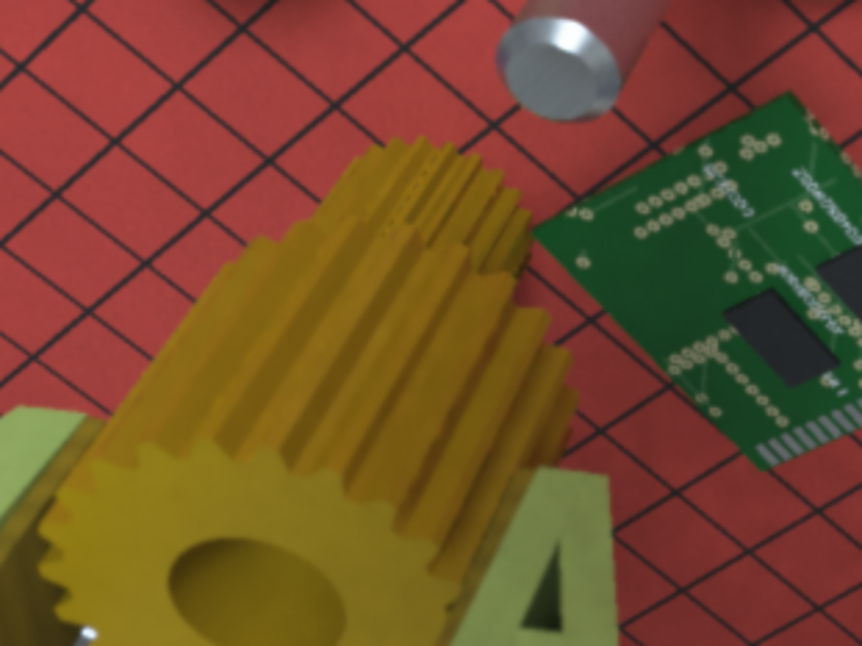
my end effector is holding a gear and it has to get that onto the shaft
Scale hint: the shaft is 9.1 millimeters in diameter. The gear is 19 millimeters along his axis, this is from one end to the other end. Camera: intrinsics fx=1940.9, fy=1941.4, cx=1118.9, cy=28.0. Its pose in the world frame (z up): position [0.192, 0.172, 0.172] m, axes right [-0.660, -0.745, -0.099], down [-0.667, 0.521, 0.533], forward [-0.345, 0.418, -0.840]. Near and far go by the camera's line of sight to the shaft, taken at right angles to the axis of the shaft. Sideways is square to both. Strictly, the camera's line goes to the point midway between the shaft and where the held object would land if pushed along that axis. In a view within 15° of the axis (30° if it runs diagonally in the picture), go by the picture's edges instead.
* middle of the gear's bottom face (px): [392, 368]
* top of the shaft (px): [551, 81]
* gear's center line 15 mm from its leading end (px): [287, 549]
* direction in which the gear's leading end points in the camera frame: [0.06, -0.51, 0.86]
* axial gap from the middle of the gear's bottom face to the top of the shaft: 24 mm
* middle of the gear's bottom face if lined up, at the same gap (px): [411, 307]
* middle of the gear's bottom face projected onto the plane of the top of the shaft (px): [531, 138]

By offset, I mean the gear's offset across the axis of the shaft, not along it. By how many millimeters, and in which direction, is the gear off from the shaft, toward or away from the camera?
6 mm away from the camera

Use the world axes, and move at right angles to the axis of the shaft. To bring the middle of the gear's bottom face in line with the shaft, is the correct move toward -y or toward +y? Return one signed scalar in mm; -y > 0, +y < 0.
+5

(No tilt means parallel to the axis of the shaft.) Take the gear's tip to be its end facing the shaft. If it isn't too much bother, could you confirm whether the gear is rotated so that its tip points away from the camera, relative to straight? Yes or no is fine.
Yes

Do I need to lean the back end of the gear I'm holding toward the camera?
No.

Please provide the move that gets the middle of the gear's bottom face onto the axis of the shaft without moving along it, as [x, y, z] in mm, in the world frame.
[2.3, -5.1, 0.0]

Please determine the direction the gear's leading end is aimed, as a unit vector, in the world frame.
[0.01, 0.04, -1.00]

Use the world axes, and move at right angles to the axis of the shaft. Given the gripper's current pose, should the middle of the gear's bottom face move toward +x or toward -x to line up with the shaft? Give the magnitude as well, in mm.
+x, 2 mm
